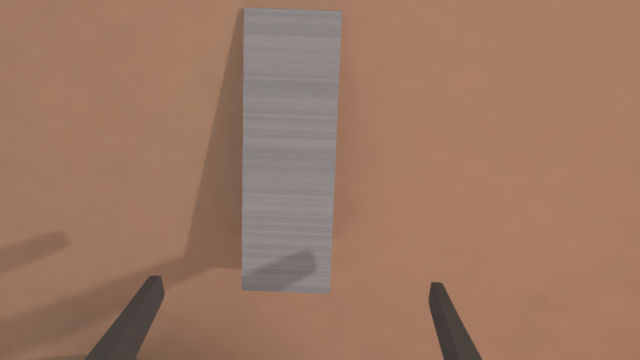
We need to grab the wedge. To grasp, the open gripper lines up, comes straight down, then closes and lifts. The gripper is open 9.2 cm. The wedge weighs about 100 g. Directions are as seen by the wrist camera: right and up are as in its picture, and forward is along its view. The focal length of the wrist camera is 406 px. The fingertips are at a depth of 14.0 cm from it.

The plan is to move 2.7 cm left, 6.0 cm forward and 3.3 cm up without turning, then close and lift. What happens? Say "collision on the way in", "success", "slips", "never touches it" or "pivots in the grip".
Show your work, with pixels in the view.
Open fingertips: (155, 186) and (341, 189)
Their height above the table: 1.2 cm
Way in: clear.
The fingers overlap it by 2.0 cm from their tips.
Width at the pads: 4.1 cm
Once gripped, the pads press on it head-on.
Weight: about 100 g
Center of mass: (290, 184), 0.4 cm horizontally from the middle of where it's gripped
The pads can hold that.
Answer: success
